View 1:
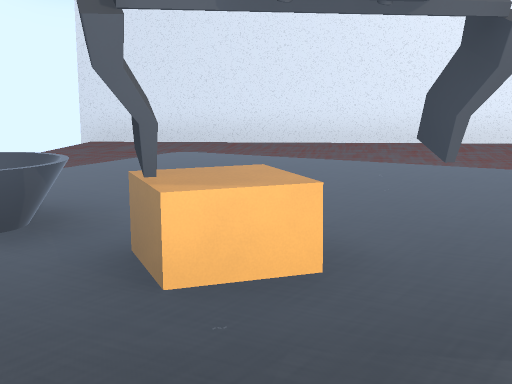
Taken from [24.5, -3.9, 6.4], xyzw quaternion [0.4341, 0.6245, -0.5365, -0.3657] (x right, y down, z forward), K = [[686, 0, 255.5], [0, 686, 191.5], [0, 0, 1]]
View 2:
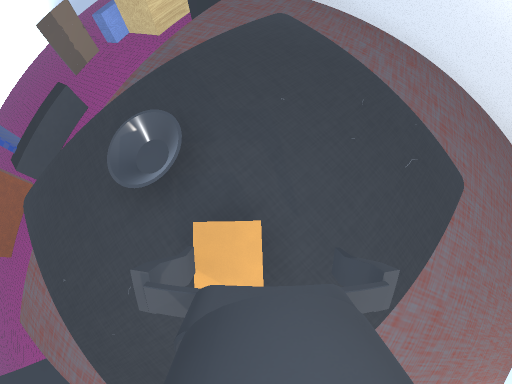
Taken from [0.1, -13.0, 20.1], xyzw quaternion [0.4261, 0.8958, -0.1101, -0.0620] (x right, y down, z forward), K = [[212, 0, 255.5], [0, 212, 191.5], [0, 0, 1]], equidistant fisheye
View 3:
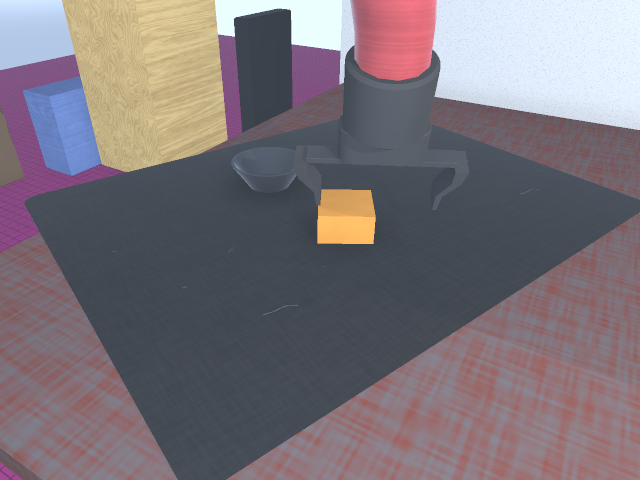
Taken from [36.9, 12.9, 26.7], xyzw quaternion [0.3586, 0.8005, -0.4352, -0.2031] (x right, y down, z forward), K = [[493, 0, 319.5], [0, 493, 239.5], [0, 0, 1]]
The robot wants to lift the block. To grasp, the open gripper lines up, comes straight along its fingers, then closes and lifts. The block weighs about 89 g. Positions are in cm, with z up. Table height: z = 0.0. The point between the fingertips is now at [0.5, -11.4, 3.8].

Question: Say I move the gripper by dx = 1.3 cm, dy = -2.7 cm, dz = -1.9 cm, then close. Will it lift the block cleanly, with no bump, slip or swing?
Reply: Yes

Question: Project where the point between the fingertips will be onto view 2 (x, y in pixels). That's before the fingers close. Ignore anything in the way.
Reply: [229, 252]

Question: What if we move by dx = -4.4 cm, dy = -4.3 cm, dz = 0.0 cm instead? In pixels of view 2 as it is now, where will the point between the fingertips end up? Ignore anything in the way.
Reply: [257, 185]

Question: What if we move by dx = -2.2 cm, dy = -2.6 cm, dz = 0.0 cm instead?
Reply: [257, 218]
